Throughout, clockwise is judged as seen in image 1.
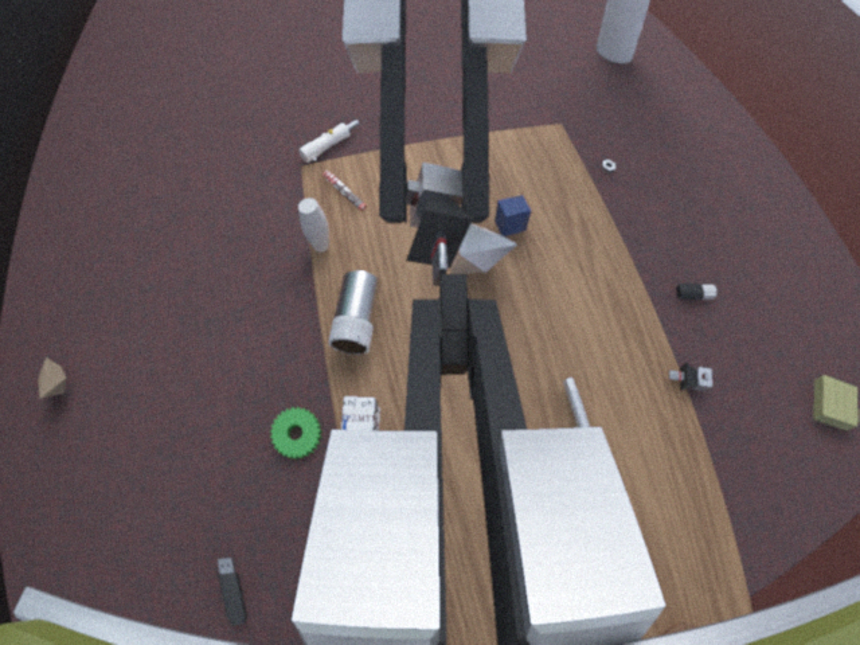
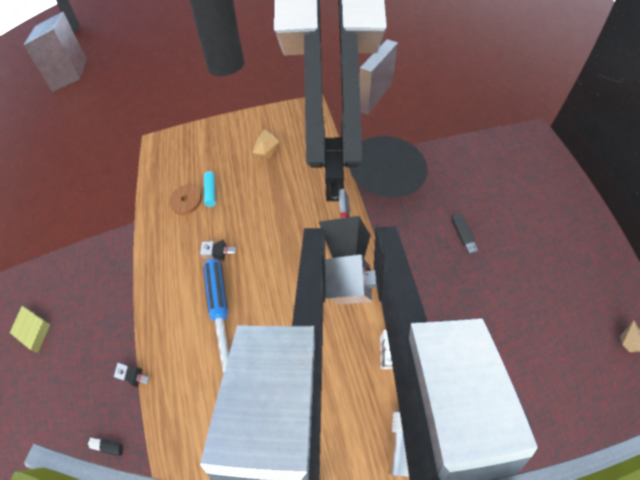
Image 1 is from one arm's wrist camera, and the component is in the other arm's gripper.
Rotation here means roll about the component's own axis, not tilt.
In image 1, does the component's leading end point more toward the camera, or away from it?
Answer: Toward

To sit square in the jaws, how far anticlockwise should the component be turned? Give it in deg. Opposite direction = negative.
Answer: 16

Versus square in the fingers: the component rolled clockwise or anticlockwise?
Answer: Clockwise
